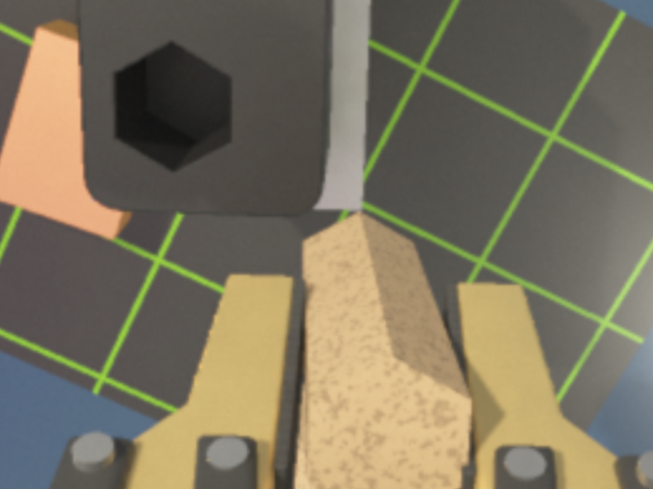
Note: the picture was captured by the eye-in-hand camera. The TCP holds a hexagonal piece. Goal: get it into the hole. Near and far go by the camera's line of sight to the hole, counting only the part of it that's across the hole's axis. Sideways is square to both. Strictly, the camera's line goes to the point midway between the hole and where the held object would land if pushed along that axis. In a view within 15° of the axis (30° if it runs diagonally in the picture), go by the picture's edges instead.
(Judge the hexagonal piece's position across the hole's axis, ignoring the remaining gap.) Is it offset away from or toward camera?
Away
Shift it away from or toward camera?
Toward
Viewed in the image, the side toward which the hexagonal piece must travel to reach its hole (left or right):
Left
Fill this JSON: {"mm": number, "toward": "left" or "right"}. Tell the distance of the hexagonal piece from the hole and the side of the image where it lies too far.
{"mm": 38.8, "toward": "right"}
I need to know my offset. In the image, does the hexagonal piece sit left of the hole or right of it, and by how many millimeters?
Right of it, 38.8 mm
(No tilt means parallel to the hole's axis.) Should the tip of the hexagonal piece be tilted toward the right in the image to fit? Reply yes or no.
yes
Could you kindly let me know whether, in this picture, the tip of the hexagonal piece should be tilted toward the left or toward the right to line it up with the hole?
The tip should be tilted toward the right.
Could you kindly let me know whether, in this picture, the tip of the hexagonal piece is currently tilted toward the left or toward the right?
The tip is tilted toward the left.
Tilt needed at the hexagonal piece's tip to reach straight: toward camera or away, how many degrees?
Toward, 2°
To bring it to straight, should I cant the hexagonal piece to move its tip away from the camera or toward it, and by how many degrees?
Tip toward the camera, 2°
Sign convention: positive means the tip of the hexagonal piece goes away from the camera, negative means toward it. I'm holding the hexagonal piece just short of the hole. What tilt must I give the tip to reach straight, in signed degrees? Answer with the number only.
-2
